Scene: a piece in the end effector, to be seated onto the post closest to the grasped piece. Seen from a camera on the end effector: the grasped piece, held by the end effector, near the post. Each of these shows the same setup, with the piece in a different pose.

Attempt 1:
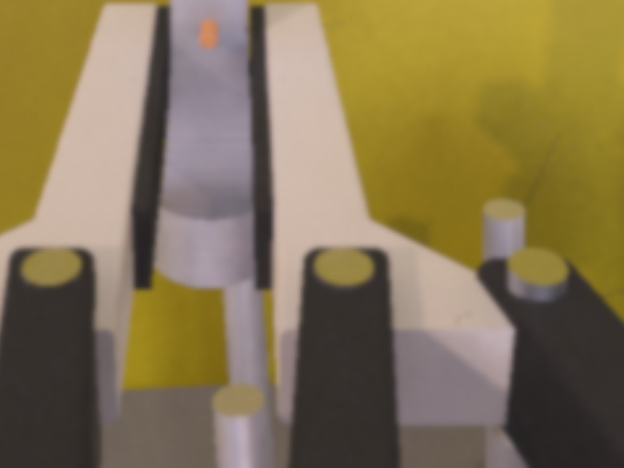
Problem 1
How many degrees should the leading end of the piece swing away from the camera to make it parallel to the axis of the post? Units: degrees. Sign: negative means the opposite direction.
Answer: -6

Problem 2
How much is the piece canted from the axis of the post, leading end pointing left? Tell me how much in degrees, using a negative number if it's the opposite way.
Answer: 3
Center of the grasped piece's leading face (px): (211, 247)
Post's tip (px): (238, 400)

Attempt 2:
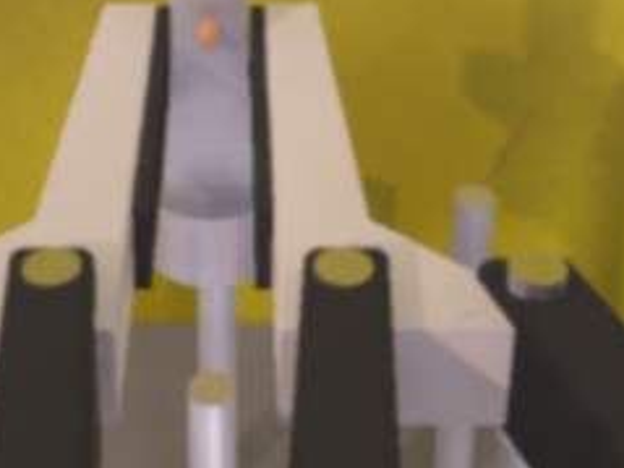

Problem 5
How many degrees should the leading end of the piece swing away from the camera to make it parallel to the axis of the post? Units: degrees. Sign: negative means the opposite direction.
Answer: 0

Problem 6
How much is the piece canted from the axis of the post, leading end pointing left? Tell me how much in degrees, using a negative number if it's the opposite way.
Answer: 0
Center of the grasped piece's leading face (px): (212, 246)
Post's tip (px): (212, 388)

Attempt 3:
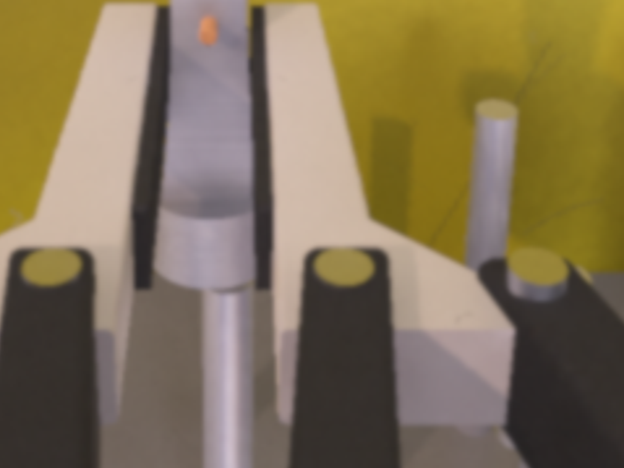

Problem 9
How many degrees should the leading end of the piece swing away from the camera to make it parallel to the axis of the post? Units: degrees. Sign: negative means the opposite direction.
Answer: 0

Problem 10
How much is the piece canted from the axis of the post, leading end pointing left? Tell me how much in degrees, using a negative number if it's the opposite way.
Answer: 0
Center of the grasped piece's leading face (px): (211, 249)
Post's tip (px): (227, 277)

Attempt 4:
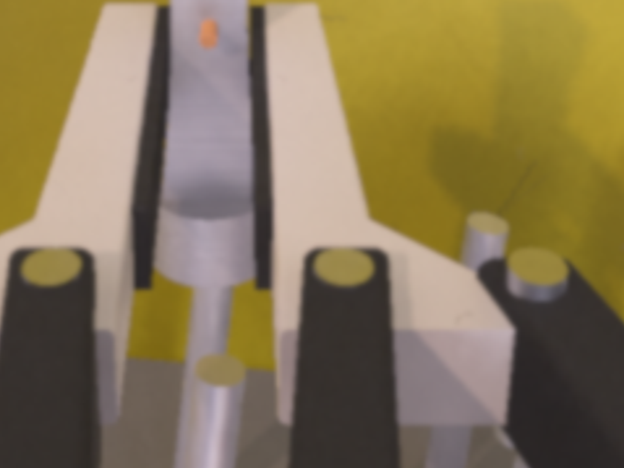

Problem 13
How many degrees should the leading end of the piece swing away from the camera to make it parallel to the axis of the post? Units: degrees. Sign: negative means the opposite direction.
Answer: -6

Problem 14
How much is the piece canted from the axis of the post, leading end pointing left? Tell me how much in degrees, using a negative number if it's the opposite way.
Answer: -6
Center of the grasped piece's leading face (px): (211, 247)
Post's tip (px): (220, 370)

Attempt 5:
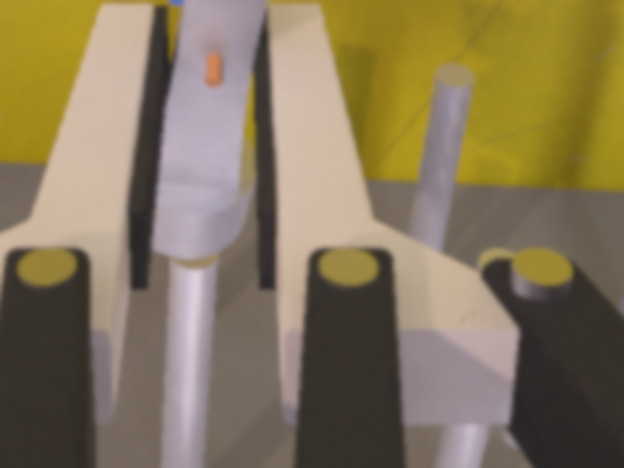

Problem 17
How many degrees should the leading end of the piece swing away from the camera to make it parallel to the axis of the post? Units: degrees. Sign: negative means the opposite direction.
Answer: -11

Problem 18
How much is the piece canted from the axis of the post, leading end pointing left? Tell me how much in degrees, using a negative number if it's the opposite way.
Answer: 5
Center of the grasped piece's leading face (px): (185, 206)
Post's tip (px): (194, 252)

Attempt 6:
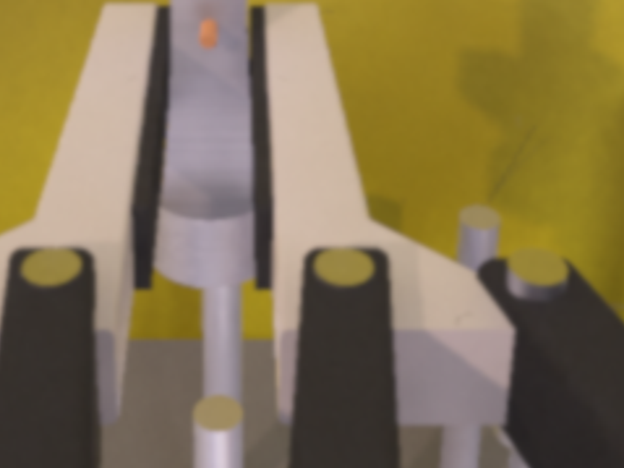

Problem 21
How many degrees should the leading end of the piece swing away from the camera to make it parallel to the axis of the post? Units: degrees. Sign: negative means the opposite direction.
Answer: 0

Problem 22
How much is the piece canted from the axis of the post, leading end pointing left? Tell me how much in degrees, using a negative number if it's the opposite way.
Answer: 0
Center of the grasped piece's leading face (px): (211, 247)
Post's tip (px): (218, 413)

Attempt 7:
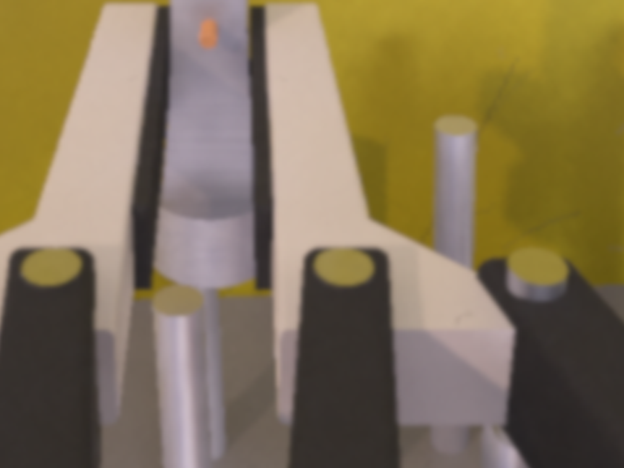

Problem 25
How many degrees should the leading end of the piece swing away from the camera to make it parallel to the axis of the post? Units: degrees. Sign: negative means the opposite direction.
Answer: -3

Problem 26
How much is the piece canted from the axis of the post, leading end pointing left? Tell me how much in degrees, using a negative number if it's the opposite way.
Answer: 2
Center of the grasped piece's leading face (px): (211, 247)
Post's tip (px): (178, 300)

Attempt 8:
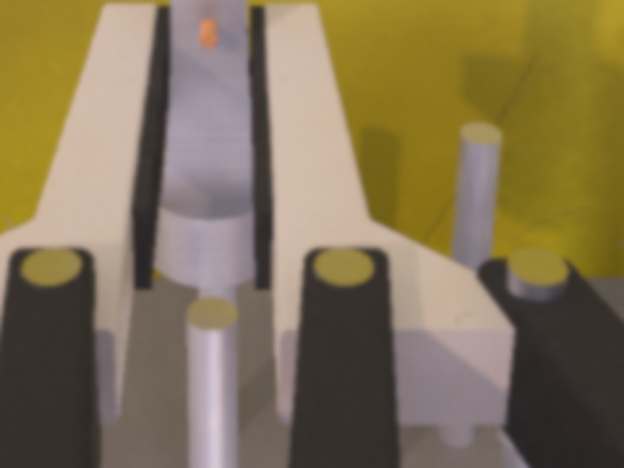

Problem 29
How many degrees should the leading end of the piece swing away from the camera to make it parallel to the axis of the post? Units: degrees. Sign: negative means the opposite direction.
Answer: 0

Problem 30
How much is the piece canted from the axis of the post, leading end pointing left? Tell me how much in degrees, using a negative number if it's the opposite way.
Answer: 0
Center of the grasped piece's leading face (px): (211, 247)
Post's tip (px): (212, 313)
